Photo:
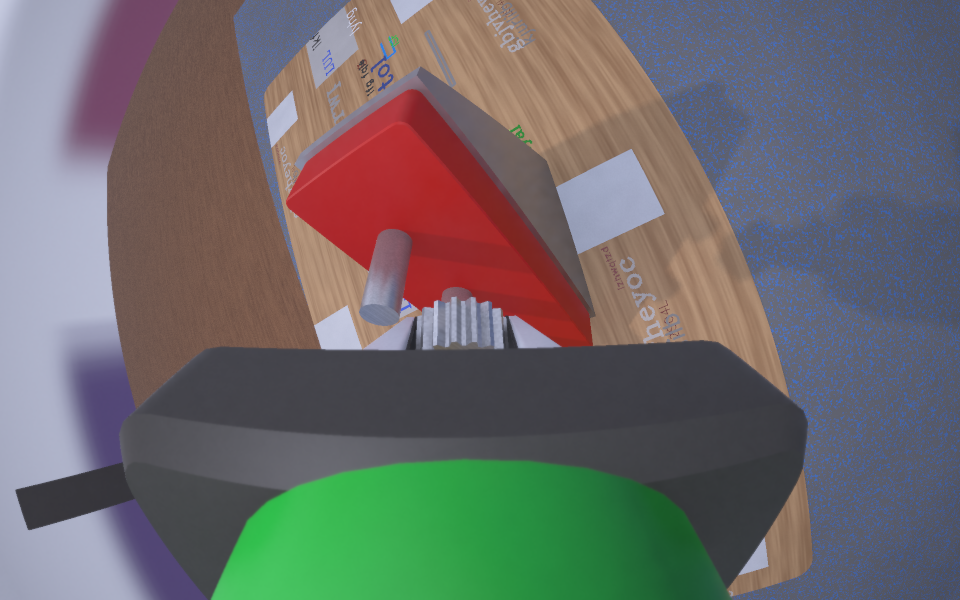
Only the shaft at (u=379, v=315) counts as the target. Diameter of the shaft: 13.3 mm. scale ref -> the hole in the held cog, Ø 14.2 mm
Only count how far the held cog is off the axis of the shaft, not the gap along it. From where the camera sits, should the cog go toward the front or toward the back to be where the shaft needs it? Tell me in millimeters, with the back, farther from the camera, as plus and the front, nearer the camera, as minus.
+8 mm
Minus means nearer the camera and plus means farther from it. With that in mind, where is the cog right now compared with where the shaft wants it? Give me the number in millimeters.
-8 mm
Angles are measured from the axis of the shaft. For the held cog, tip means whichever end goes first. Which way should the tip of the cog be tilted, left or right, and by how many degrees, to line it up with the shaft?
Right, 4 degrees
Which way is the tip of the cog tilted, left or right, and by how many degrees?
Left, 4 degrees
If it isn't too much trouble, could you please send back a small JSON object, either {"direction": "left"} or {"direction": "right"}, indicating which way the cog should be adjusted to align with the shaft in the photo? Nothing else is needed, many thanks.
{"direction": "left"}
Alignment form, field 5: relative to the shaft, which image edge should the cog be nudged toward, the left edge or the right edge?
Left edge
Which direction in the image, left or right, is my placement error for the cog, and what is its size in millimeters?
Right, 26 mm
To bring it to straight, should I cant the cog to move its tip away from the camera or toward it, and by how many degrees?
Tip toward the camera, 2°
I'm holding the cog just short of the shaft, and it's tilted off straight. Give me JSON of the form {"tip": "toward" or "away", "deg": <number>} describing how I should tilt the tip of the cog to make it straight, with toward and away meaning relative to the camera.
{"tip": "toward", "deg": 2}
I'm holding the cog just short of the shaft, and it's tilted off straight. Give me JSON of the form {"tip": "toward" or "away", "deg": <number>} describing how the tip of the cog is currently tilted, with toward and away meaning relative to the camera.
{"tip": "away", "deg": 2}
